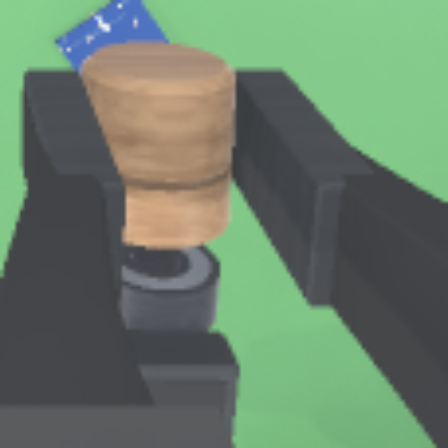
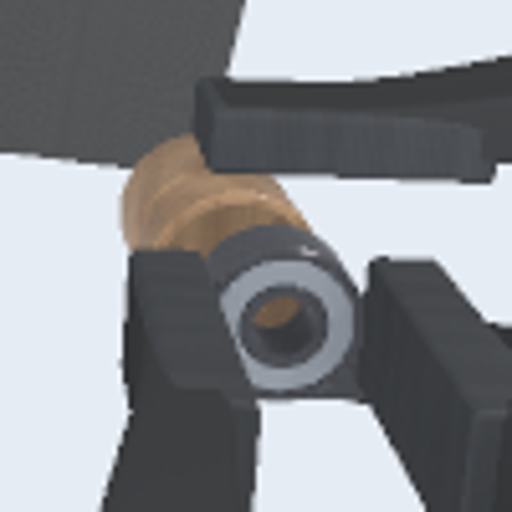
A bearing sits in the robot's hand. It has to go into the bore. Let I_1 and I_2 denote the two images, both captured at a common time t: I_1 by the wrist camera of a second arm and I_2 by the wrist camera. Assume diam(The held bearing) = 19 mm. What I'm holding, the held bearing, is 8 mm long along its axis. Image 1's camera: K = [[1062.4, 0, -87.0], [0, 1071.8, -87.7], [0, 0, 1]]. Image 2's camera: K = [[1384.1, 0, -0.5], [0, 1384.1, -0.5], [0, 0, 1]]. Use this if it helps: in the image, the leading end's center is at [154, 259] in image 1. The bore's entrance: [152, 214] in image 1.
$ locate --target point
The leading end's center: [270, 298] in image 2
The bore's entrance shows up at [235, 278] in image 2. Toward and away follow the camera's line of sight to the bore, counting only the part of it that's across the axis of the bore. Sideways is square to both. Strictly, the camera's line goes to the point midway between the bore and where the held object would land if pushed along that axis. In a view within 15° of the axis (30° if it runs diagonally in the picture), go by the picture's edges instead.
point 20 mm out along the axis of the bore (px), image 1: [147, 336]
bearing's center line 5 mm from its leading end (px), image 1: [152, 289]
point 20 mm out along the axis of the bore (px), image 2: [277, 355]
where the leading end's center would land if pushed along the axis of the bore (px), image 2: [258, 278]
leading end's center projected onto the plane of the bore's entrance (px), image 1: [156, 223]
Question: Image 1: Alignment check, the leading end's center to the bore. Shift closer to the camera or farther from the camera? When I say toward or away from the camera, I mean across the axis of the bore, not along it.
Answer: farther
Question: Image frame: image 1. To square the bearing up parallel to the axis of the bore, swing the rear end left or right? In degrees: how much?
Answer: right, 2 deg
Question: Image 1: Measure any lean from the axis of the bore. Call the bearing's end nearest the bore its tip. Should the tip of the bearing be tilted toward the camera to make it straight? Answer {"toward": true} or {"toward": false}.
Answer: {"toward": false}
